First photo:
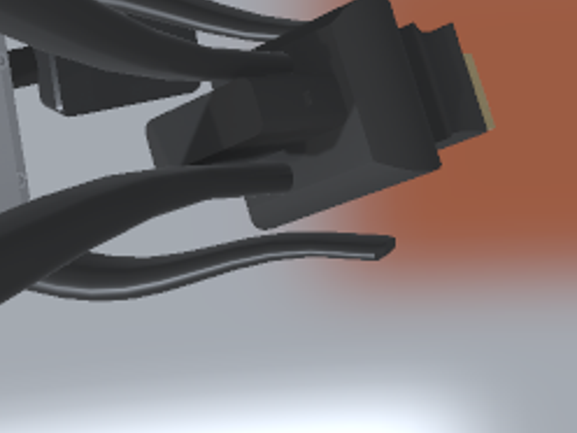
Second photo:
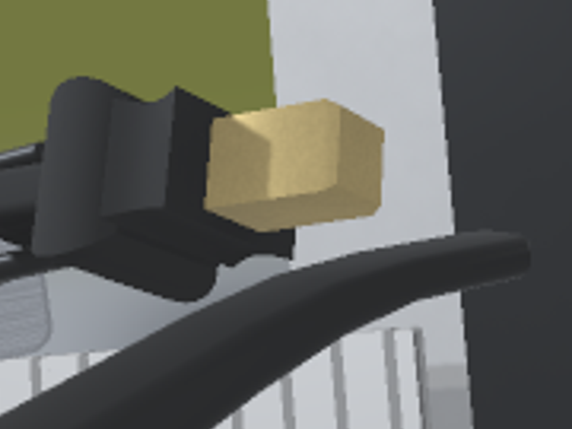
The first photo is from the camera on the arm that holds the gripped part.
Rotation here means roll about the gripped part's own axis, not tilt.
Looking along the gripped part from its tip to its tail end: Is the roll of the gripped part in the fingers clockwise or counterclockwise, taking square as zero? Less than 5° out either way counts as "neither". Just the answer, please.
clockwise
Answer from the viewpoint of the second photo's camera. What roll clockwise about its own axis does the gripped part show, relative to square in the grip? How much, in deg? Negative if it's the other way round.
18.3
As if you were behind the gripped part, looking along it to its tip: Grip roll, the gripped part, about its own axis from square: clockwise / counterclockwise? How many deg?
counterclockwise, 18.3°
